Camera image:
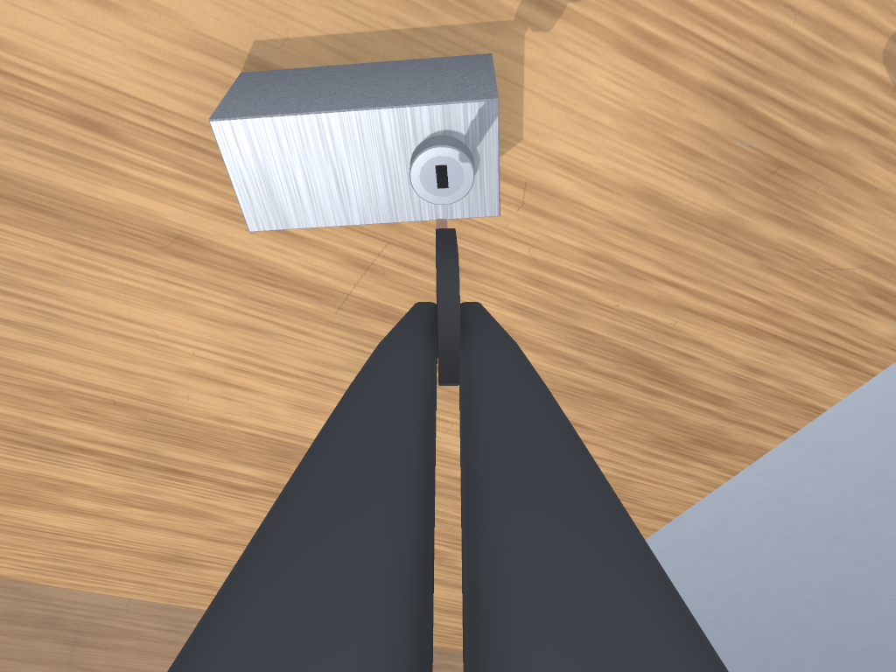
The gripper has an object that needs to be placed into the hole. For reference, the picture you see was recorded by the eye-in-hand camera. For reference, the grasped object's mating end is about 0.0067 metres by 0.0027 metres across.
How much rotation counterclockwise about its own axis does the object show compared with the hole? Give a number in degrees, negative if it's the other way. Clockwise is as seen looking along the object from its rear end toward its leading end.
-4.2

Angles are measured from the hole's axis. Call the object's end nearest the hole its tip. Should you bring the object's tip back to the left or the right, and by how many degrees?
The right, 1.5°

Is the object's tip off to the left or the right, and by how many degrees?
The left, 1.5°

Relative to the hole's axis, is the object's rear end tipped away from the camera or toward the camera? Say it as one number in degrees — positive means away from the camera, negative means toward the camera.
-13.5
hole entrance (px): [442, 176]
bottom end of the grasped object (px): [441, 222]
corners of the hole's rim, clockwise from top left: [435, 165], [446, 164], [448, 188], [437, 188]
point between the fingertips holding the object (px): [447, 322]
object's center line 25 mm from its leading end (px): [443, 260]
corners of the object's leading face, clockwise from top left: [436, 218], [446, 218], [446, 226], [436, 226]
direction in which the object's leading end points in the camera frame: [-0.03, -0.50, 0.86]
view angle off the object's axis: 19.4°
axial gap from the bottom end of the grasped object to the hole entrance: 23 mm
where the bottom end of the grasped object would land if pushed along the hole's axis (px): [442, 177]
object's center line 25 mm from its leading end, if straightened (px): [440, 283]
